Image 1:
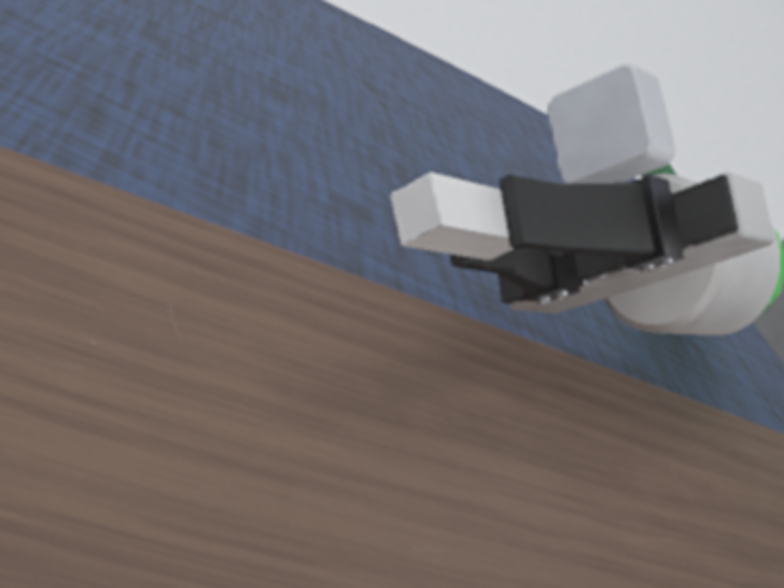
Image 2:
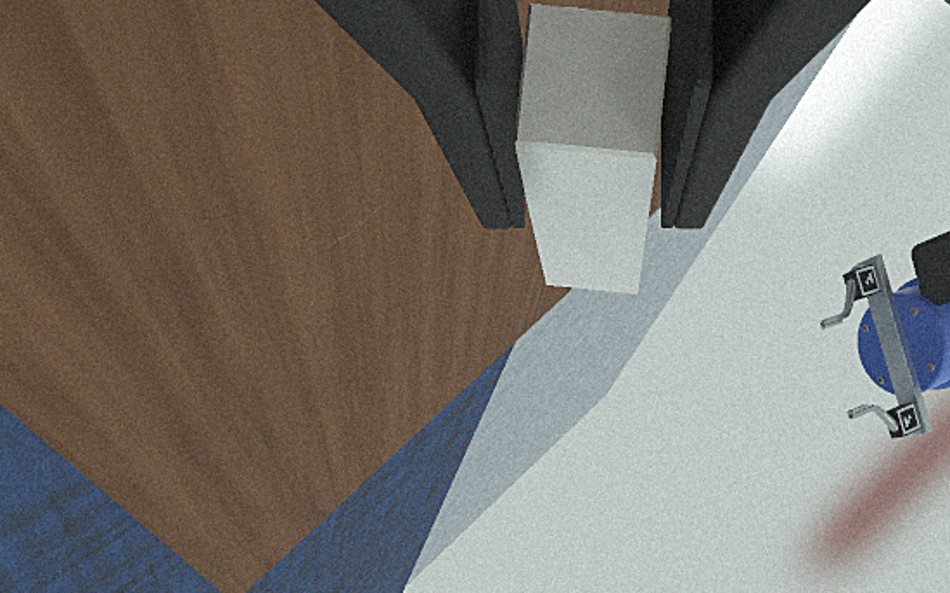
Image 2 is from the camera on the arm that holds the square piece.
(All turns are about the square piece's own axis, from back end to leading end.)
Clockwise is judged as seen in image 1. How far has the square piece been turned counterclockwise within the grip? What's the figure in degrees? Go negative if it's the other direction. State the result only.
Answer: 6
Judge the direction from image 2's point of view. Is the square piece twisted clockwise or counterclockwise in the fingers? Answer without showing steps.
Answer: Clockwise
